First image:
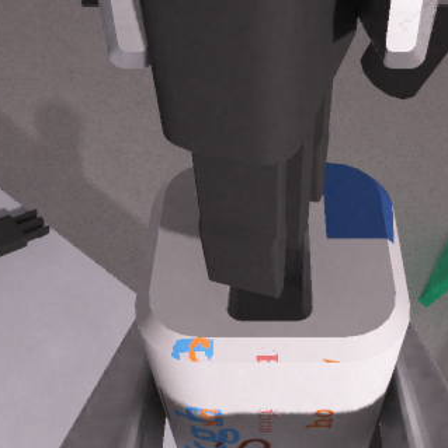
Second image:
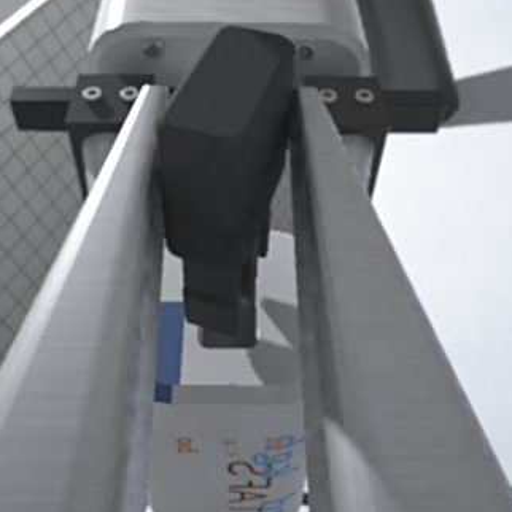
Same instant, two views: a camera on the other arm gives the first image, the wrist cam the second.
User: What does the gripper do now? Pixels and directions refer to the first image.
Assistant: Twist the grasped clip 19° anticlockwise, as seen from its rear end. Then guide it straight in.
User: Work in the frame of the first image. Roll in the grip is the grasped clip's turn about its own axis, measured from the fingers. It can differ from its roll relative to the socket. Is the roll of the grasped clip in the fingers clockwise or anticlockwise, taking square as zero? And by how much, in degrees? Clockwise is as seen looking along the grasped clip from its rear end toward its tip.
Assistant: Clockwise, 19°
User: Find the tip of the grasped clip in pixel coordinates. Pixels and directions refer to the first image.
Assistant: (269, 233)
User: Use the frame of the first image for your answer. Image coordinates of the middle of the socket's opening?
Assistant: (269, 250)
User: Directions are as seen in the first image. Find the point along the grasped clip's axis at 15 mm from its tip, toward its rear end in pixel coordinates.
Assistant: (268, 108)
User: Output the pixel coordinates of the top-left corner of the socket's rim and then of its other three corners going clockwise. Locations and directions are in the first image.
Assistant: (233, 191), (306, 191), (313, 321), (225, 321)
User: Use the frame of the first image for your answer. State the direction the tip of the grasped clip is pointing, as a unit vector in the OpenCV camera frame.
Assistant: [0.00, 0.58, 0.82]
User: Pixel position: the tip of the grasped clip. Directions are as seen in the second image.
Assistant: (229, 284)
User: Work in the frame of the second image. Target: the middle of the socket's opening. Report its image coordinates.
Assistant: (228, 291)
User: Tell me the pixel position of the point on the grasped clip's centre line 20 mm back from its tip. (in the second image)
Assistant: (229, 189)
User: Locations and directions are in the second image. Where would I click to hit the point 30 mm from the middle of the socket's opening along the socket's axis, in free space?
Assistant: (229, 142)
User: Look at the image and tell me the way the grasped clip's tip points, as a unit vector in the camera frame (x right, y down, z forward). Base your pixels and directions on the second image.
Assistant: [-0.02, 0.76, 0.65]
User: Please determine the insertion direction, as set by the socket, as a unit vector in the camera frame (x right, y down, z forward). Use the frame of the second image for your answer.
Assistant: [-0.02, 0.76, 0.65]
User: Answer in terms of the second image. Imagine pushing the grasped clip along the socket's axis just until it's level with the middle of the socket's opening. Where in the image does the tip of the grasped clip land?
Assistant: (229, 293)
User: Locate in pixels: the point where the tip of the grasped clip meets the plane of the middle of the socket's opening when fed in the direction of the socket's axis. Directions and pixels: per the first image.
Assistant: (269, 248)
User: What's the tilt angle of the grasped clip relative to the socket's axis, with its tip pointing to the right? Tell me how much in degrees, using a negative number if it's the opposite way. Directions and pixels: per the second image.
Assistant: 0
